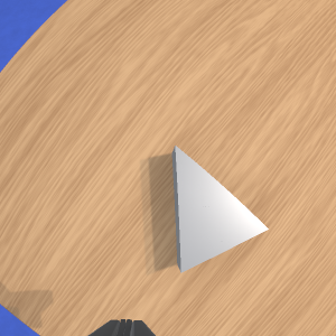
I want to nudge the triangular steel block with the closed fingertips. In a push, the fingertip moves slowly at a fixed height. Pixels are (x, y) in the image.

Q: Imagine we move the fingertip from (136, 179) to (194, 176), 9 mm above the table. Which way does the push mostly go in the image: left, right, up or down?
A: right

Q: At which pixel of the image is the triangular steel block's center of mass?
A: (206, 215)

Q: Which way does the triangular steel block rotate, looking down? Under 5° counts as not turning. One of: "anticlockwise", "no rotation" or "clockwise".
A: clockwise
